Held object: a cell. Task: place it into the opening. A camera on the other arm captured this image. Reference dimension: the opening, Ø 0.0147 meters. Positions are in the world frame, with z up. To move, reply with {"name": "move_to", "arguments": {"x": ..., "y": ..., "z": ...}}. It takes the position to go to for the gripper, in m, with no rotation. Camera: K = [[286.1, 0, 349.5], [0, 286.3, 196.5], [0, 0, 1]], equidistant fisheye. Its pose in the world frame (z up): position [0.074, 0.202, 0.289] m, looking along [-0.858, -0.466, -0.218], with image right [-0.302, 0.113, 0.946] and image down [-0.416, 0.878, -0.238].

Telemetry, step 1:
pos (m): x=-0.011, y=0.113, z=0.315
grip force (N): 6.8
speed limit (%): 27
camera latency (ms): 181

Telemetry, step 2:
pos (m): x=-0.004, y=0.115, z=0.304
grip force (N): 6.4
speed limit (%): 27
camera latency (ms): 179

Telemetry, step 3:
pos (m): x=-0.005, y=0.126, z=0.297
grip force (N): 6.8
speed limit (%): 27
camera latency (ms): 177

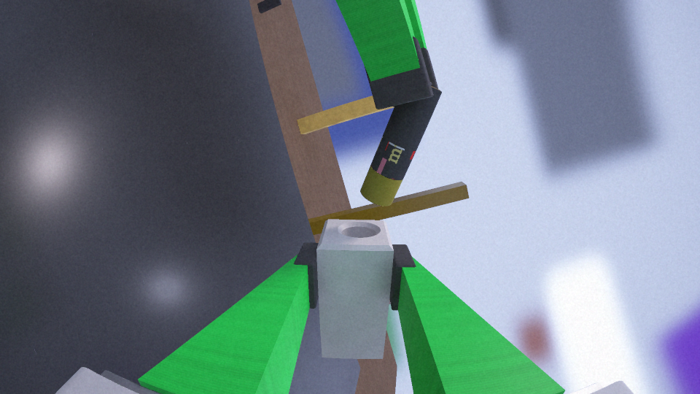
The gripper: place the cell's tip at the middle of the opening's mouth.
{"name": "move_to", "arguments": {"x": -0.009, "y": 0.137, "z": 0.287}}
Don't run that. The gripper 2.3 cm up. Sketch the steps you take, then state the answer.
Now at x=-0.005, y=0.126, z=0.297
Move by x=0.000, y=0.000, z=0.023
x: -0.005 + 0.000 = -0.005
y: 0.126 + 0.000 = 0.126
z: 0.297 + 0.023 = 0.320
So: {"name": "move_to", "arguments": {"x": -0.005, "y": 0.126, "z": 0.320}}
